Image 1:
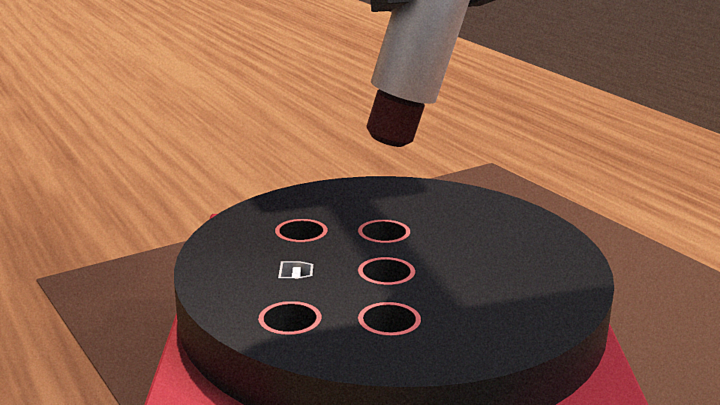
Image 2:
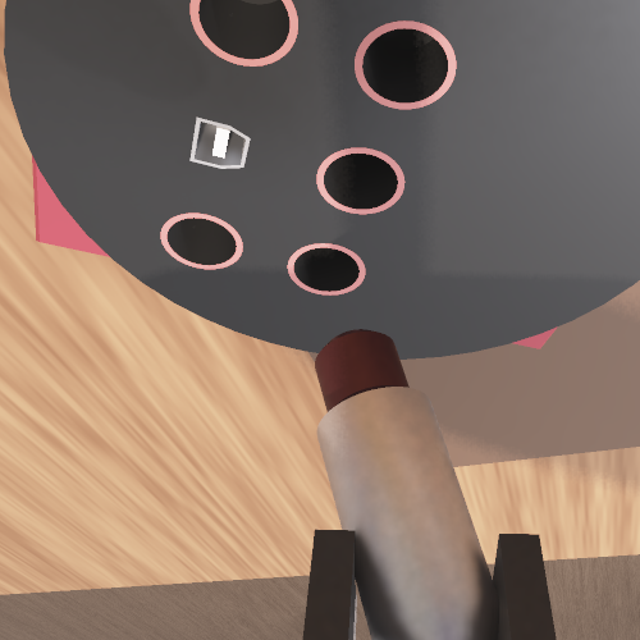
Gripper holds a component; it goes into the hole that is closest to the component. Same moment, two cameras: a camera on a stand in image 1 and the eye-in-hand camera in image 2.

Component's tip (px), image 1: [387, 140]
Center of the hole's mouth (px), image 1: [386, 270]
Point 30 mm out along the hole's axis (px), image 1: [389, 172]
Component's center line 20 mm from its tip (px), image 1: [410, 69]
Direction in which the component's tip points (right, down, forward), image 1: [-0.28, 0.90, 0.33]
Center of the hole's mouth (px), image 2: [360, 182]
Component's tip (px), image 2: [352, 347]
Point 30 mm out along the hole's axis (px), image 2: [354, 312]
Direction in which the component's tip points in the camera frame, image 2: [-0.27, -0.85, 0.46]
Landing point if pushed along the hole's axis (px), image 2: [360, 173]
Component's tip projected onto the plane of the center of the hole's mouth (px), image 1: [384, 267]
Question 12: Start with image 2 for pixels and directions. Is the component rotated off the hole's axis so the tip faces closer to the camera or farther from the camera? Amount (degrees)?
0.1° closer
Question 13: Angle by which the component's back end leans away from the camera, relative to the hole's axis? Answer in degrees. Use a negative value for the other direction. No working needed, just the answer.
0.1
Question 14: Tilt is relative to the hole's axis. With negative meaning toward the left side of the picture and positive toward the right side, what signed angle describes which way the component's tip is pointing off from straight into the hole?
-16.4°
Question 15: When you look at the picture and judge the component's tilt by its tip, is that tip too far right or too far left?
The tip is too far left.
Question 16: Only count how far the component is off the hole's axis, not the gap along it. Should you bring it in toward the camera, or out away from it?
Out away from it
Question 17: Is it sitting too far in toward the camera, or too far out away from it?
Too far in toward the camera
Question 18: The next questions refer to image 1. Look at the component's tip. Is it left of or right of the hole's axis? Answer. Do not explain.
Left
